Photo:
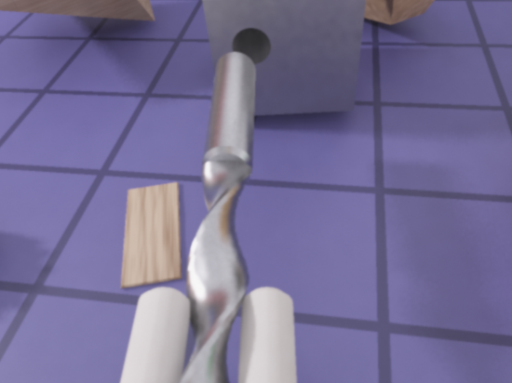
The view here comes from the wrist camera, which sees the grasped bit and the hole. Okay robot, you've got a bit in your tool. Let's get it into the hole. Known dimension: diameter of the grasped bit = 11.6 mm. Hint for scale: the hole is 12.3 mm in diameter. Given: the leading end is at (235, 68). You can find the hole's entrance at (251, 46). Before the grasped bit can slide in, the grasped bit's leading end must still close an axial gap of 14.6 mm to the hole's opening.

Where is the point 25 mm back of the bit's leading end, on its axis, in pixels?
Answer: (231, 120)

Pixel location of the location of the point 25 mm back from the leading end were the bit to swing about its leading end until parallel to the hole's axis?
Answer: (231, 120)

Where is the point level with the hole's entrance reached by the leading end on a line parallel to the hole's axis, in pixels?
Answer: (237, 44)

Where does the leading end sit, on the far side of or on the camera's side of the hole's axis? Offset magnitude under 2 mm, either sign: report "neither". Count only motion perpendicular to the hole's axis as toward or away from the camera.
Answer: neither

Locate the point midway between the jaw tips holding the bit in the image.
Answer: (216, 297)

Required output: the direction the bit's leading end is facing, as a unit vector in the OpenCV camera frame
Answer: [0.00, -0.75, 0.66]

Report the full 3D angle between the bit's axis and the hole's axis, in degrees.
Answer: 0
